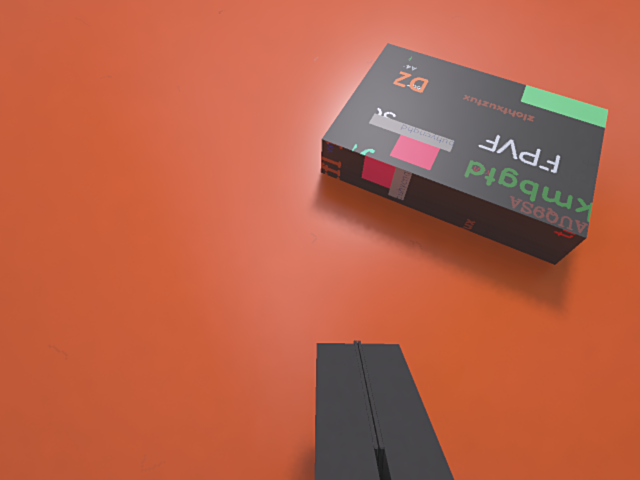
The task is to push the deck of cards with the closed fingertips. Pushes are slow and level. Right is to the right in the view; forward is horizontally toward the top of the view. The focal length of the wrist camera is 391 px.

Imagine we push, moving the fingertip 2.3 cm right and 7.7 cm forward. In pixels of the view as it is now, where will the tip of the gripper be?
[411, 148]

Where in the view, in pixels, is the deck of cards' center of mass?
[462, 141]

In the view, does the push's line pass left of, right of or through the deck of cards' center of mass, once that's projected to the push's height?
Left of it

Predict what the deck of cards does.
It slides, and turns clockwise by about 15° (seen from above).

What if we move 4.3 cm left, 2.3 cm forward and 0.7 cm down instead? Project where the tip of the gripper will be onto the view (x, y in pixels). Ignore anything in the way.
[195, 302]

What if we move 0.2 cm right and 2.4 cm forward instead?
[356, 290]

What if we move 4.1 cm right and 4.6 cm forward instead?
[485, 225]
